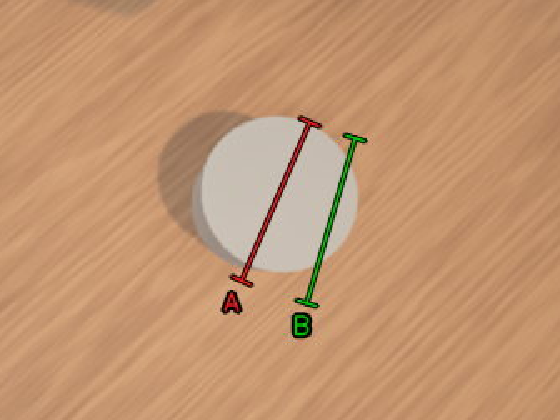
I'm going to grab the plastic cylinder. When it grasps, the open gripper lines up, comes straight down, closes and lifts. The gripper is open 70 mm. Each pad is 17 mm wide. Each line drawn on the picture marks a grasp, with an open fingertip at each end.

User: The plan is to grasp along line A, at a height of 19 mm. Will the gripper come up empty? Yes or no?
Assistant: No
